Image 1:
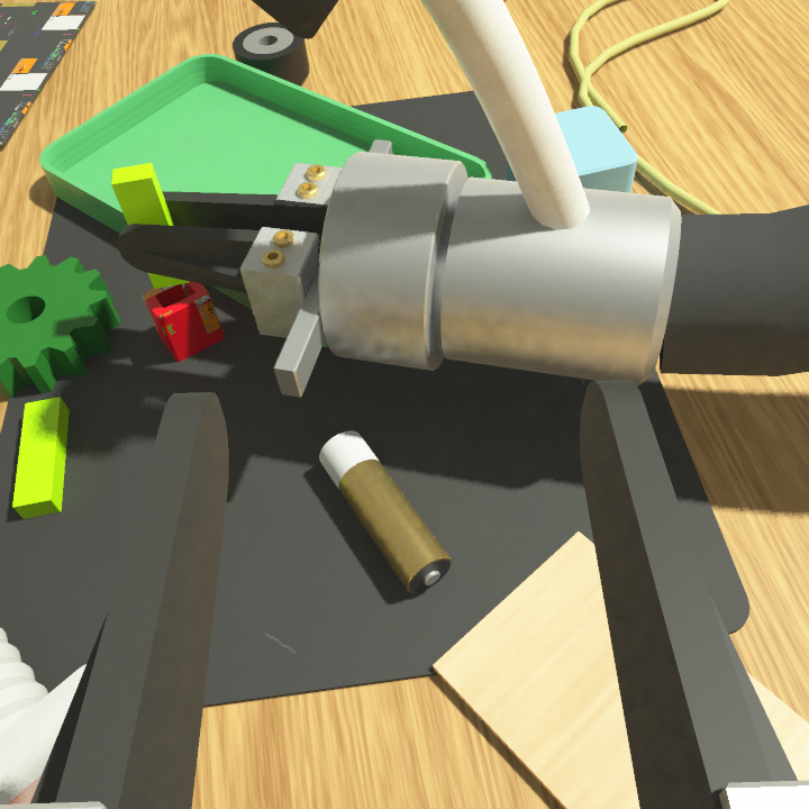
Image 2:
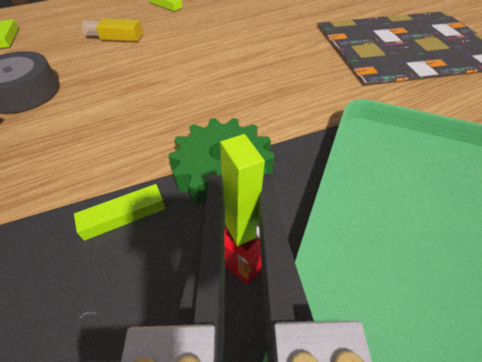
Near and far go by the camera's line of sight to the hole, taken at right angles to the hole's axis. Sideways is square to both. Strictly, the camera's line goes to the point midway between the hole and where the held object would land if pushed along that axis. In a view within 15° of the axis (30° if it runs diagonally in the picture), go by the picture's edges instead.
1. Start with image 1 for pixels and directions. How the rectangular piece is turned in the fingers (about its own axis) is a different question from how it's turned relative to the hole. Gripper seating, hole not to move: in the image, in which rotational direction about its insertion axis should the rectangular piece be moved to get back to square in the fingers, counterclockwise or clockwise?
Clockwise
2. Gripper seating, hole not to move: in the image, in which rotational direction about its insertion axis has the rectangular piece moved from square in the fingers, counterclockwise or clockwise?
Counterclockwise
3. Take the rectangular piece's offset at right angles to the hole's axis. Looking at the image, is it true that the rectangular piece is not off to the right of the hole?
No
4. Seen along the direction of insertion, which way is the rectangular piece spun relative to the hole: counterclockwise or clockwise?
It's spun clockwise.
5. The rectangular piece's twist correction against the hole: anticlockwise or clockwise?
The twist correction is anticlockwise.
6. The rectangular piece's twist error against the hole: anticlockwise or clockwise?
The twist error is clockwise.
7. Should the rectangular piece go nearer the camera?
No
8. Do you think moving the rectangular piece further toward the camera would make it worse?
Yes
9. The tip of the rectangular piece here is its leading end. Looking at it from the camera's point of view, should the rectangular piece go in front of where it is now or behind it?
behind
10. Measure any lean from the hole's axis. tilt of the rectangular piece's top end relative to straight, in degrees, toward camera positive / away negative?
-2°
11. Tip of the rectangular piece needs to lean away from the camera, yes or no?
Yes
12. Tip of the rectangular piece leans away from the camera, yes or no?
No
